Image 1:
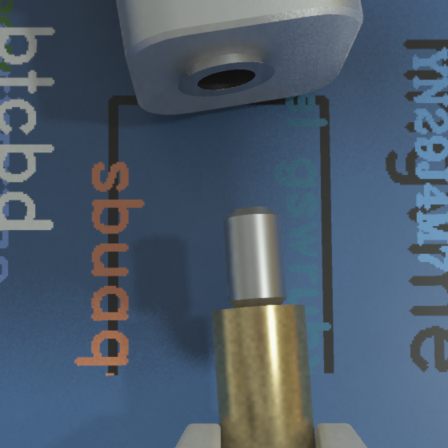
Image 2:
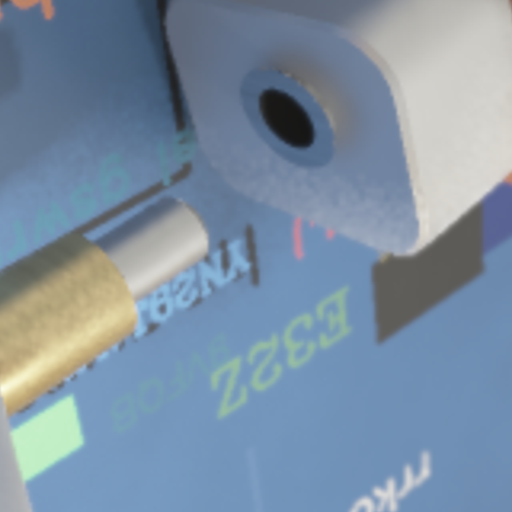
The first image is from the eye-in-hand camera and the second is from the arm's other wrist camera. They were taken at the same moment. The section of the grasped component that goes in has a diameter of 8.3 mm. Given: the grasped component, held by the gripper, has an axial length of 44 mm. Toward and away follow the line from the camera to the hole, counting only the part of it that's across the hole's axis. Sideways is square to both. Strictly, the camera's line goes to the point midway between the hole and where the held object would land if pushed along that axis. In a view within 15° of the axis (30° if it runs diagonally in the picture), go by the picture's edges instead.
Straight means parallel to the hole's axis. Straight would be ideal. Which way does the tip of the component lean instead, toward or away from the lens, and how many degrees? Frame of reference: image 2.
Away from the lens, 4°

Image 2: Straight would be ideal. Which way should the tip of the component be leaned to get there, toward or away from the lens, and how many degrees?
Toward the lens, 4°

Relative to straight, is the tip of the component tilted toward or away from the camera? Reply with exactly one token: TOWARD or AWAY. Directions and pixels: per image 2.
AWAY

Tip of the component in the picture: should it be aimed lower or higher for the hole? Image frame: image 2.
higher

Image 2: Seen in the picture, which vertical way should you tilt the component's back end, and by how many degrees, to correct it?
Down, 4°

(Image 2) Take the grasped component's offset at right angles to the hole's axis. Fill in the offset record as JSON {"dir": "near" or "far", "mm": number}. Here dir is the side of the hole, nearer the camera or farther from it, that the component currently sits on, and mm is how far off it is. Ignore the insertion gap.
{"dir": "near", "mm": 3.0}

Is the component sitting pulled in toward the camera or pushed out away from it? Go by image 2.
Pulled in toward the camera, 3.0 mm.

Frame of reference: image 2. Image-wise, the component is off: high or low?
Low

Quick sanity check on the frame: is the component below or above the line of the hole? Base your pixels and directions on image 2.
Below

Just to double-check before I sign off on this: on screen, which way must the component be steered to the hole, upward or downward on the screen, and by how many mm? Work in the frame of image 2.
Upward, 2.6 mm
